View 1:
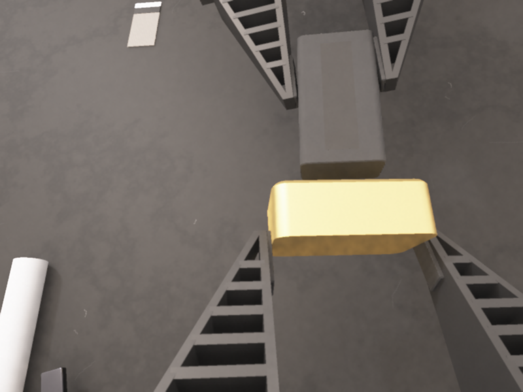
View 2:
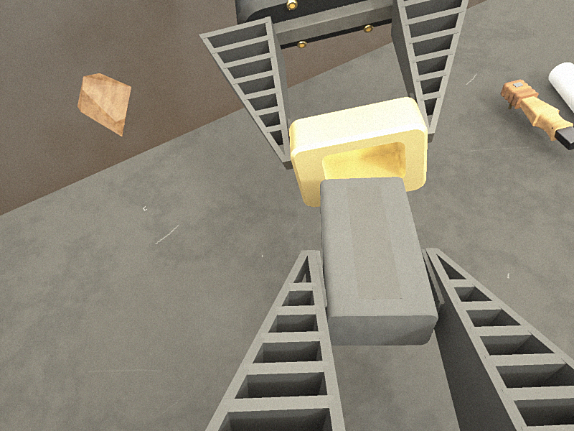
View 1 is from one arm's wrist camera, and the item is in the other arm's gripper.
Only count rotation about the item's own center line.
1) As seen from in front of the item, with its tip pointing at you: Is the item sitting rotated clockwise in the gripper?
yes
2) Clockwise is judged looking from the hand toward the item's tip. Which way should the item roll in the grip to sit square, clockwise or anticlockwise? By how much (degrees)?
6 degrees clockwise
